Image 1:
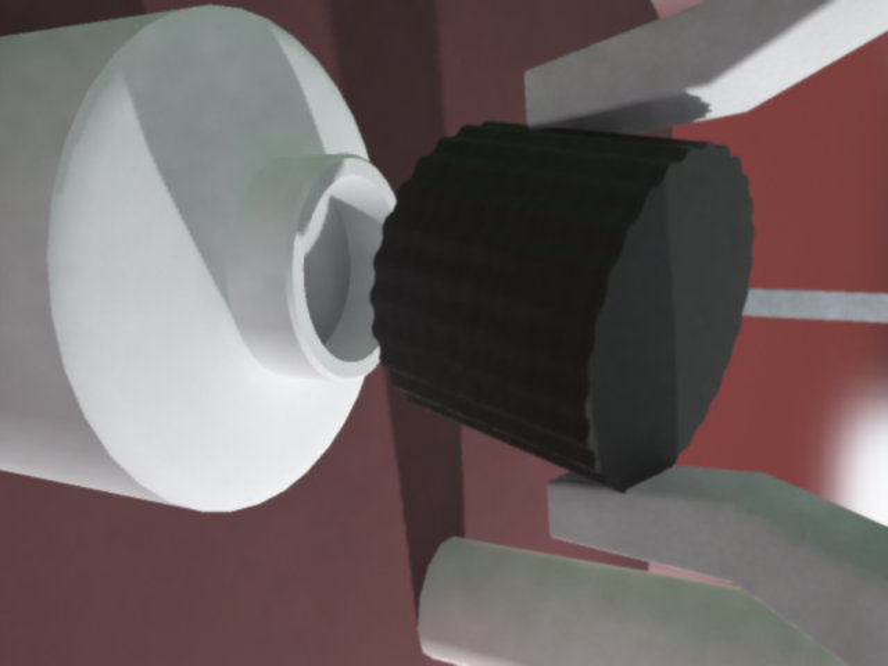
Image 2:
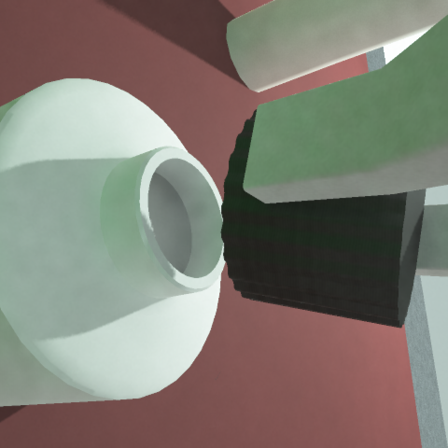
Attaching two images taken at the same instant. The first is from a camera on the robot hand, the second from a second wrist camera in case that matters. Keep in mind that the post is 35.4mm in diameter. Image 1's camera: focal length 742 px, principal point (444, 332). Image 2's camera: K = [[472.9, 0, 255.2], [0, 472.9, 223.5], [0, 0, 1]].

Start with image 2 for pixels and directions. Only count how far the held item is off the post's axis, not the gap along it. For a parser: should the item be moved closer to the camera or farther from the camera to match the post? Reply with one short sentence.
It should be moved farther from the camera.

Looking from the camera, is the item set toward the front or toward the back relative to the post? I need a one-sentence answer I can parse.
It is set toward the front.

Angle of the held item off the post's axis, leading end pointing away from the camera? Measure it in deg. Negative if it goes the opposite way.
-2

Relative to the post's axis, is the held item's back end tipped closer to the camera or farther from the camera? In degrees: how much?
farther, 2 degrees

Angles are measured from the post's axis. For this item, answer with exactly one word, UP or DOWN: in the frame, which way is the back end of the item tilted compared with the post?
DOWN

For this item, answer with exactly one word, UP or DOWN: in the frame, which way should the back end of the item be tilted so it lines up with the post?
UP
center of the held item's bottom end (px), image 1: (477, 272)
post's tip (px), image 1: (357, 269)
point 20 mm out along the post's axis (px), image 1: (477, 273)
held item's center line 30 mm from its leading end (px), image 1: (674, 323)
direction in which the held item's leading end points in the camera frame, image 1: [-0.74, -0.25, 0.62]
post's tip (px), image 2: (189, 217)
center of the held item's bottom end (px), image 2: (265, 203)
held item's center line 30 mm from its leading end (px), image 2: (410, 218)
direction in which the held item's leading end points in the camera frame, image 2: [-0.91, -0.11, 0.39]
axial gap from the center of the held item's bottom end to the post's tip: 21 mm
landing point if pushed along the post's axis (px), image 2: (188, 223)
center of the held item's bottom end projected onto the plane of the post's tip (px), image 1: (351, 268)
